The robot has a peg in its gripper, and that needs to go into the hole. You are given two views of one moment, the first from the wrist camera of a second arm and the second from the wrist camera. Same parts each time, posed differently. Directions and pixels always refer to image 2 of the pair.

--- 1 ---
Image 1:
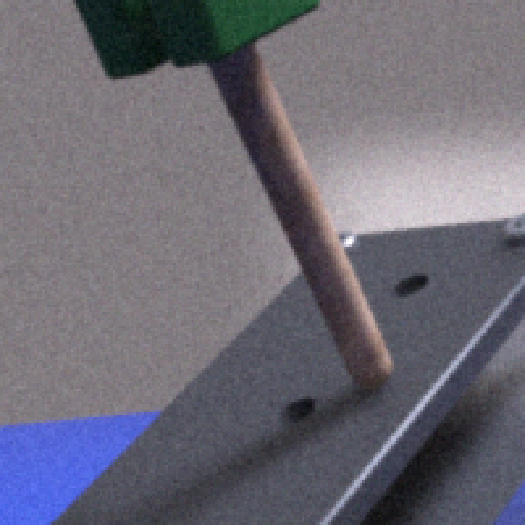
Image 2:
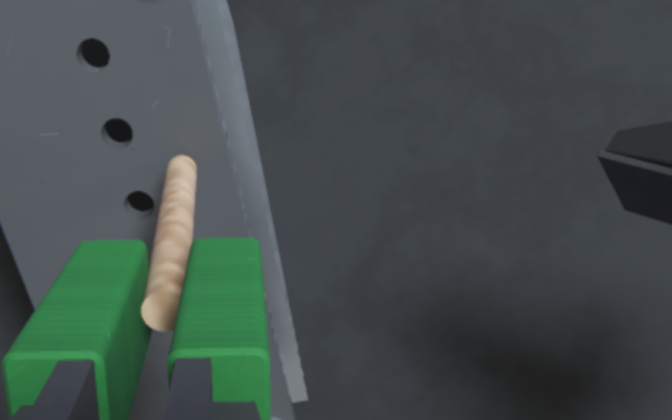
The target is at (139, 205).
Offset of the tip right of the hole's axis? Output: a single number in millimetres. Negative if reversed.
5.7
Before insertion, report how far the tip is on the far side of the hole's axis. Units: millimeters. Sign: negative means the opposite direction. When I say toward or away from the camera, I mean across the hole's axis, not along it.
-10.2
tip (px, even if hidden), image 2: (182, 165)
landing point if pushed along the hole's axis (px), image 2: (182, 165)
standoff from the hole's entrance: 0.2 mm

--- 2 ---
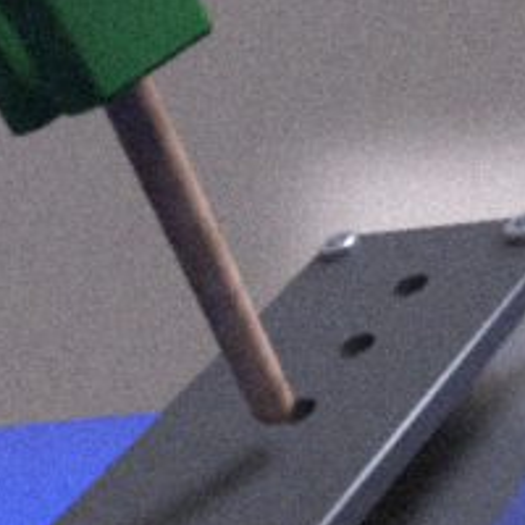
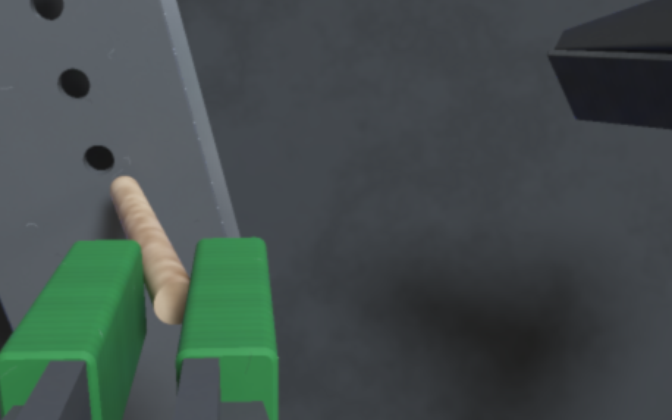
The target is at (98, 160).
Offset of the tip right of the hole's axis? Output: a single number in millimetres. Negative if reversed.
4.5
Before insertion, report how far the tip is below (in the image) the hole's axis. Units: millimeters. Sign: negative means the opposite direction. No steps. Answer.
4.5
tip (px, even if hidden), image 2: (123, 187)
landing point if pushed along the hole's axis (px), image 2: (124, 183)
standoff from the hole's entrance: 3.3 mm
